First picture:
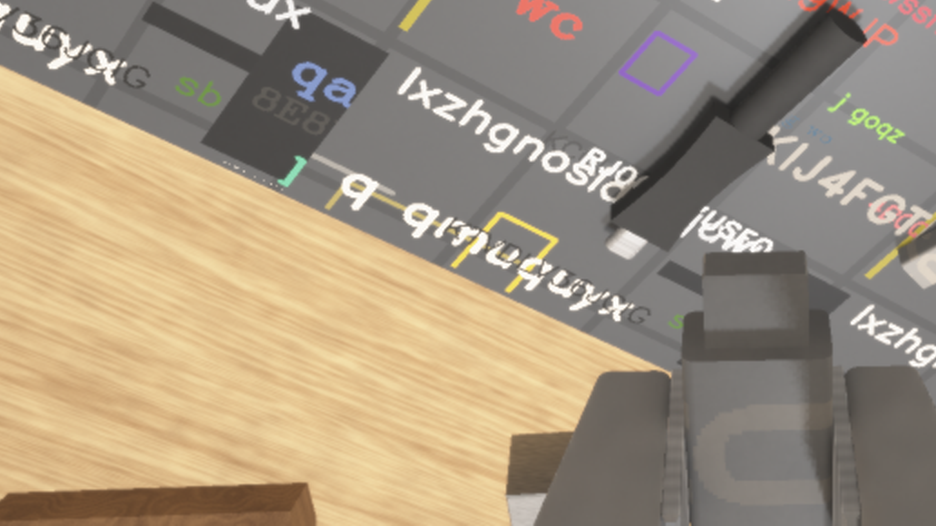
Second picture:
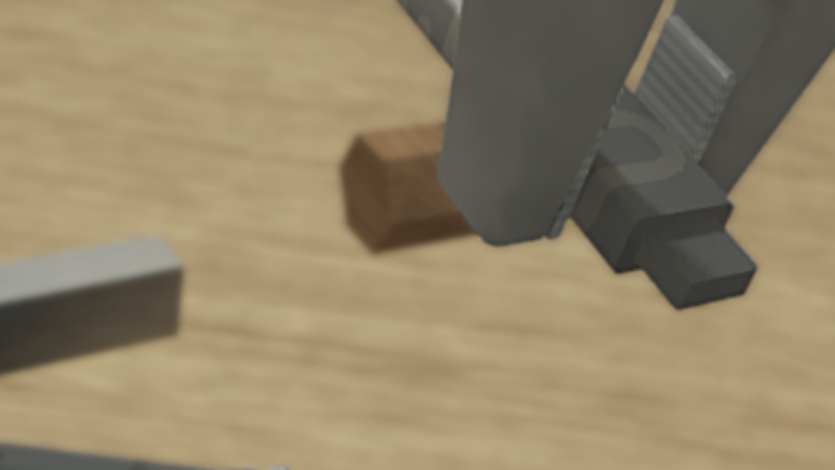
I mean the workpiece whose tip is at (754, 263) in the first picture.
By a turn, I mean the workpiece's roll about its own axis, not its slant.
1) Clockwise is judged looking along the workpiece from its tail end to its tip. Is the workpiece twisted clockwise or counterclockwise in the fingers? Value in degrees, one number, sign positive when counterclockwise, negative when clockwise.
0
